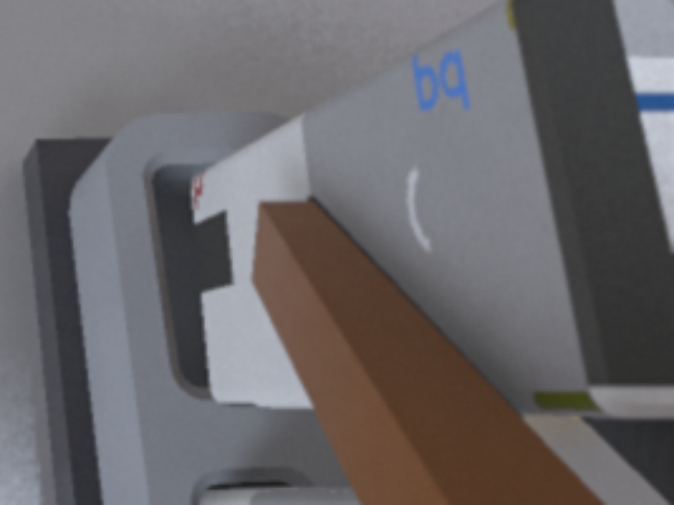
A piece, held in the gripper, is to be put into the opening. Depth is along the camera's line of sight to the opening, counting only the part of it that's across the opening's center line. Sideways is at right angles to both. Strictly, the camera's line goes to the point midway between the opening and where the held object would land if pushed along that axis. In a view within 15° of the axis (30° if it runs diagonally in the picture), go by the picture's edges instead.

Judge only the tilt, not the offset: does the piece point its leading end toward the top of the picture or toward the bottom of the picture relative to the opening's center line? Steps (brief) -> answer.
Leading end at (244, 286)
50 mm back along its center line: (415, 242)
If it were straight, that would be at (406, 207)
The difference has a component of 35.7 px toward the bottom of the picture
At about 10.21 px/mm, that's 35.7 / 10.21 = 3.5 mm
Its tail end leans asin(3.5 / 50) = 4° that way, so its leading end points toward the top of the picture
Answer: Up
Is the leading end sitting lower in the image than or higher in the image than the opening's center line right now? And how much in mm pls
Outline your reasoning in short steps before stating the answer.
Leading end at (244, 286), opening at (216, 268)
Gap along the axis ≈ 10.4 mm
Pushed straight in, it lands at (221, 297)
Its miss has a component of 27.7 px toward the bottom of the picture
Scale that way ≈ 6.78 px/mm
Offset = 27.7 / 6.78 = 4.1 mm
Answer: Lower, 4.1 mm
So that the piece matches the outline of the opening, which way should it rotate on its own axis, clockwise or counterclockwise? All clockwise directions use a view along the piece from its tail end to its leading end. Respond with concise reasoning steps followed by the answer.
Across its leading end, its midline runs from (233, 180) to (256, 398)
Matched to the opening, that would run from (228, 180) to (261, 398)
So it's rolled about 2° clockwise
Answer: Counterclockwise
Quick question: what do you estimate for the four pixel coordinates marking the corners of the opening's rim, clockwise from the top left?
(152, 161), (245, 158), (286, 383), (186, 387)
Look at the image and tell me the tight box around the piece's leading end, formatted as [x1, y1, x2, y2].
[195, 180, 296, 398]
